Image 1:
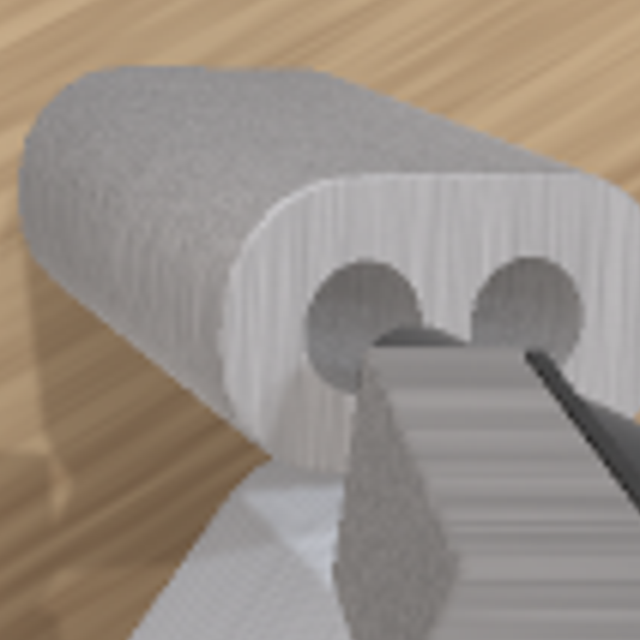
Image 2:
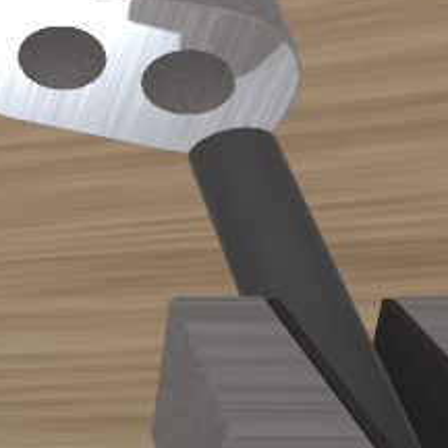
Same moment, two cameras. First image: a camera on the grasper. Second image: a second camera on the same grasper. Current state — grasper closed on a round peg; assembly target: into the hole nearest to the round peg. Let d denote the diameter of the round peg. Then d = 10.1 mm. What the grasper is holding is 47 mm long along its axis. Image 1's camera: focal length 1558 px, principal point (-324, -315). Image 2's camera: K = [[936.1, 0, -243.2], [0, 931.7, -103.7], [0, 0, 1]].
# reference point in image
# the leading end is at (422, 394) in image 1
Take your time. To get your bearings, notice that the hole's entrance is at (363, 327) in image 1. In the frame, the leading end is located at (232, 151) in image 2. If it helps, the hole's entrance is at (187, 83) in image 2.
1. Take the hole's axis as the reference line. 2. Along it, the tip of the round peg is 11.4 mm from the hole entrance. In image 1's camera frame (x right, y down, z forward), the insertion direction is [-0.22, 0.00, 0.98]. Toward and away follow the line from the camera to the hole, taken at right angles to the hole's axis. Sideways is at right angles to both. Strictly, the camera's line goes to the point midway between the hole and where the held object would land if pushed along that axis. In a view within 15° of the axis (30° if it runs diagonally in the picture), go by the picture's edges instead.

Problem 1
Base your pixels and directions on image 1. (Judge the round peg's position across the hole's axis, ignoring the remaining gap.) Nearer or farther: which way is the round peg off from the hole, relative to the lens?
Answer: Nearer
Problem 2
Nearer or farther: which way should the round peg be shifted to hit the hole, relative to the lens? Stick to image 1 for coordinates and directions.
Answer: Farther
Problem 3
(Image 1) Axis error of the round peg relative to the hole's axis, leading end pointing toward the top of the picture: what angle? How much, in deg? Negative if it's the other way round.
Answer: -2
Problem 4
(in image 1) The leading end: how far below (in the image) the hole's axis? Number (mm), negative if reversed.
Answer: 2.0
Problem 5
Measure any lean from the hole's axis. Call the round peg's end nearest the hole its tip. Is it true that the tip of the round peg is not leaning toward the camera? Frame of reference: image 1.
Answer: Yes
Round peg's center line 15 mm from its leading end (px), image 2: (284, 274)
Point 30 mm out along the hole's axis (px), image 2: (230, 281)
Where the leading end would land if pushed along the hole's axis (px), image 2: (215, 85)
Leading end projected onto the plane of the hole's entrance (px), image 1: (327, 334)
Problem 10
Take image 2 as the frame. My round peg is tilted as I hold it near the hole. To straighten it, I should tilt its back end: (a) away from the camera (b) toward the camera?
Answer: b
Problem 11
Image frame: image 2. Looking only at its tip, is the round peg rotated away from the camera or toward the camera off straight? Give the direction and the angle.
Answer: Toward the camera, 15°
